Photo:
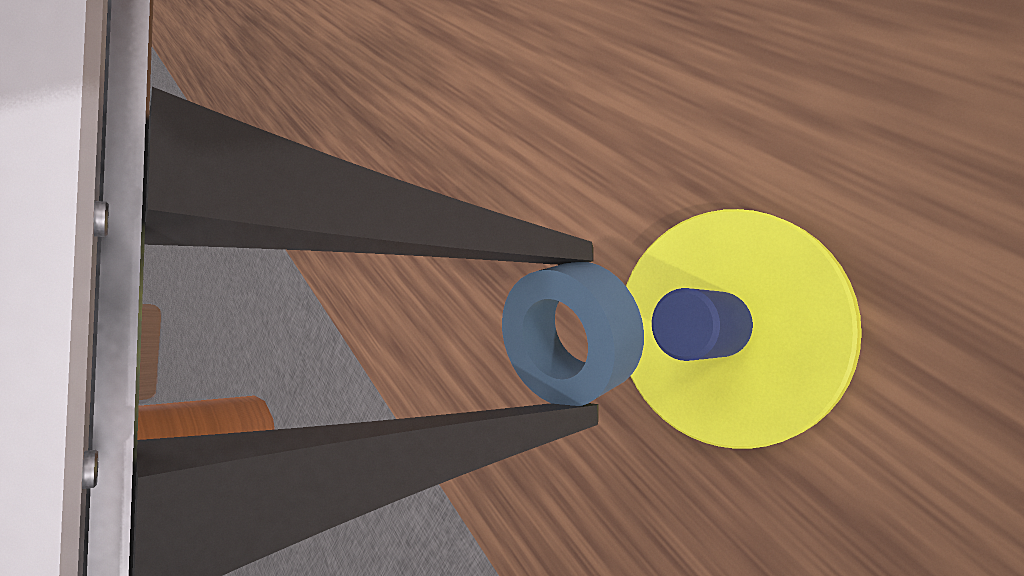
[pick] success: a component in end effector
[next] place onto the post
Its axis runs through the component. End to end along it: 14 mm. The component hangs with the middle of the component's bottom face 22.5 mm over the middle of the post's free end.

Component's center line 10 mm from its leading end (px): (563, 335)
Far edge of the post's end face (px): (653, 324)
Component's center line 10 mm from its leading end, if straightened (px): (562, 326)
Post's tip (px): (682, 324)

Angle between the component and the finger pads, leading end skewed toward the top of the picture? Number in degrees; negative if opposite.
14
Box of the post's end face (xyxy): [653, 292, 712, 356]
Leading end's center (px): (585, 326)

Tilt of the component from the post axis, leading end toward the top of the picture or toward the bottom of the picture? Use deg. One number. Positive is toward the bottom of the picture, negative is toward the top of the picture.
-14

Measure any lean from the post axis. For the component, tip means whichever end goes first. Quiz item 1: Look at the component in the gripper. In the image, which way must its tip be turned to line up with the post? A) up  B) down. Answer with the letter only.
B

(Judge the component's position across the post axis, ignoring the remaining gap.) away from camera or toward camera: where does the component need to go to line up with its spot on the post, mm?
toward camera, 16.8 mm

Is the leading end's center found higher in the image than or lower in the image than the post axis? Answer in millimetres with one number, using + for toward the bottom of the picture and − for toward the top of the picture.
0.3
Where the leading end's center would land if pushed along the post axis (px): (629, 325)
